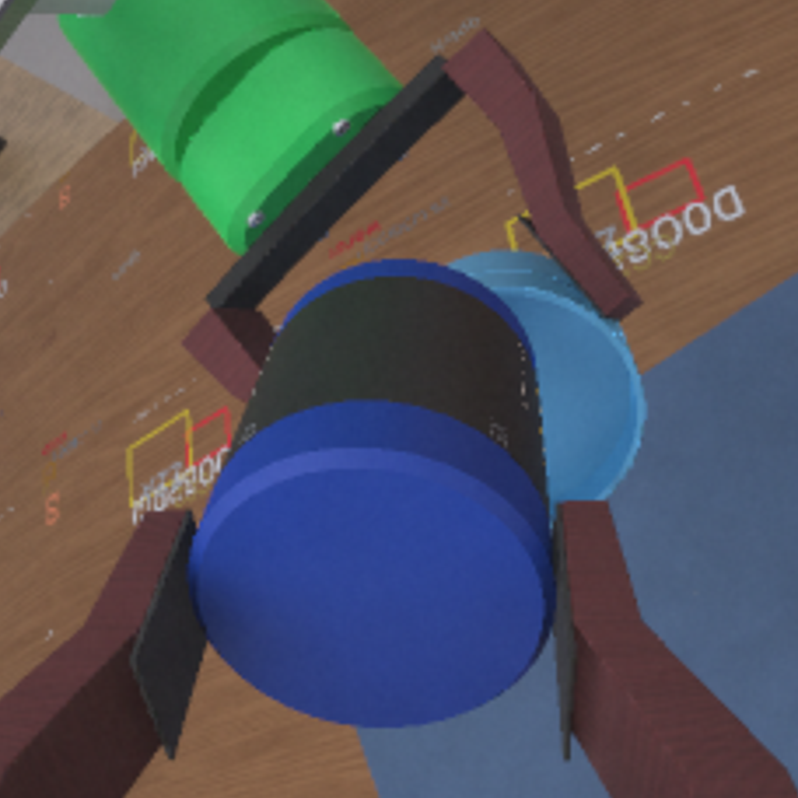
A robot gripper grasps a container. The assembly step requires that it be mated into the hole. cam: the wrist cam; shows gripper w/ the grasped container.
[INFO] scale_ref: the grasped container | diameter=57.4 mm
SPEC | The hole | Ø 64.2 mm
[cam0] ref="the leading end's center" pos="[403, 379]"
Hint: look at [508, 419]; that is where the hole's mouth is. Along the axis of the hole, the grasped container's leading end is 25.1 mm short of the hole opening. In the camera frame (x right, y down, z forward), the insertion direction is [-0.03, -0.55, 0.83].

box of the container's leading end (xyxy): [280, 265, 527, 480]
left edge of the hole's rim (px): [379, 412]
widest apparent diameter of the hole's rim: 258 px
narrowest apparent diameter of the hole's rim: 233 px
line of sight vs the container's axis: 29°
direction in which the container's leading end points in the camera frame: [-0.02, -0.64, 0.77]
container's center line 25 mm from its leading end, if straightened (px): [393, 429]
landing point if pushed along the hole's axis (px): [411, 340]
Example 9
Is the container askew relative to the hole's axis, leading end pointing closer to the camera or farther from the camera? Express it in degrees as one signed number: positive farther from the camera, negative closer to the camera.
-6
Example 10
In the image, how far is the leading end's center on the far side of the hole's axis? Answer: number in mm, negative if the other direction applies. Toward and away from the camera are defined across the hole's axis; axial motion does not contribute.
-19
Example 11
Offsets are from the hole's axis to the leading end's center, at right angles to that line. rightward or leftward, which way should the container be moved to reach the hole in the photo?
rightward
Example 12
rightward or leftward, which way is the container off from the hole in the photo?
leftward
